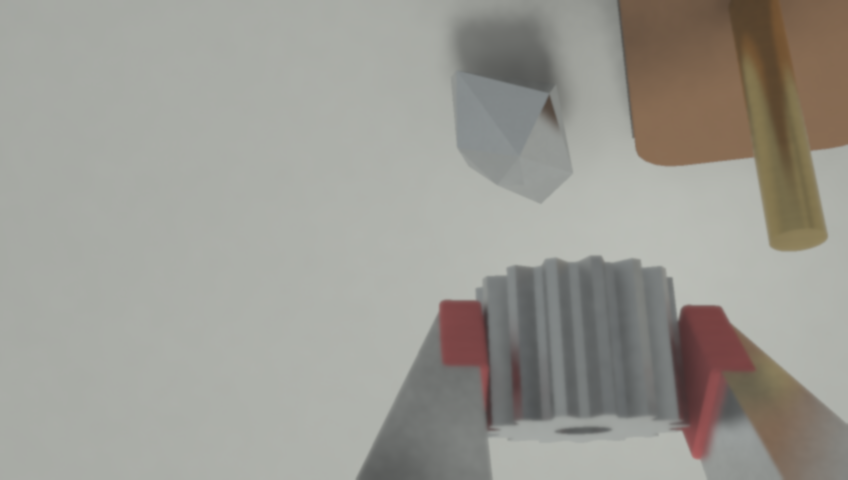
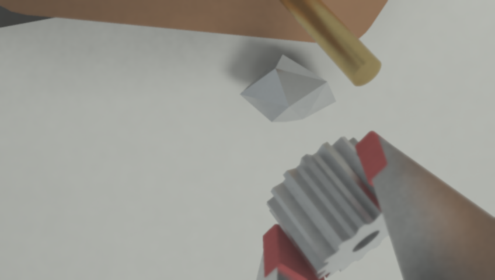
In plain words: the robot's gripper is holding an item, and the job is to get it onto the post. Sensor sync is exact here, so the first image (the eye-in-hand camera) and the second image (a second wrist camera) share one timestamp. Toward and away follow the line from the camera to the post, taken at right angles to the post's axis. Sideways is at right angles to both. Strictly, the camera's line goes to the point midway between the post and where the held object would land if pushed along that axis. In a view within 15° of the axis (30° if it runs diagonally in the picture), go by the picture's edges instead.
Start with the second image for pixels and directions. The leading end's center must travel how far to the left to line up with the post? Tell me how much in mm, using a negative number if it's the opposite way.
-26.5
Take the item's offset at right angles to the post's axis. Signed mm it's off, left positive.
26.5 mm
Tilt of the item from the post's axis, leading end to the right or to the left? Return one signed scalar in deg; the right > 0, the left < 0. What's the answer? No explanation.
-3
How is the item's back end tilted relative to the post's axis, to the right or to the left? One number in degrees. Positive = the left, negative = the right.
-3
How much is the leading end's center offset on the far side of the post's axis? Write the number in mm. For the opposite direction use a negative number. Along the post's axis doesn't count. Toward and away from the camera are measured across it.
20.7
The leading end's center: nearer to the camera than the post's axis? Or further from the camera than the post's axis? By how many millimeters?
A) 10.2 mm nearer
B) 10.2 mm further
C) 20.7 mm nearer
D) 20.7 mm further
D
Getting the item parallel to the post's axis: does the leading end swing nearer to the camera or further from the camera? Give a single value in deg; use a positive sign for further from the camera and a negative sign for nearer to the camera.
4
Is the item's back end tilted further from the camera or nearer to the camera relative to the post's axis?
Further
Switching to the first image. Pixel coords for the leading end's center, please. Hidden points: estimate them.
(572, 286)
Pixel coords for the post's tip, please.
(798, 240)
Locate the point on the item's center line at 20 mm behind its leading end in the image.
(582, 415)
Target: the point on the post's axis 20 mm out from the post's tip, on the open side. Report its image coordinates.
(823, 373)
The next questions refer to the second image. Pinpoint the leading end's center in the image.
(313, 176)
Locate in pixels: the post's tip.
(367, 73)
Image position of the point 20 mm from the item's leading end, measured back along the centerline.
(360, 234)
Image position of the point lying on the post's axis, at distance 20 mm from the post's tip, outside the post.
(422, 133)
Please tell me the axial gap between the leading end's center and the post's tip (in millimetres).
3.0 mm
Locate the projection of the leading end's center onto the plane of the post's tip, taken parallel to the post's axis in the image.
(307, 167)
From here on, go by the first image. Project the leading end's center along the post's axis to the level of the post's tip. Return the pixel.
(571, 269)
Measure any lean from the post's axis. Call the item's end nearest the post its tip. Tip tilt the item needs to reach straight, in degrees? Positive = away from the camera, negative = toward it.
+5°
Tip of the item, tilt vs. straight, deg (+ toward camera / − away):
5°
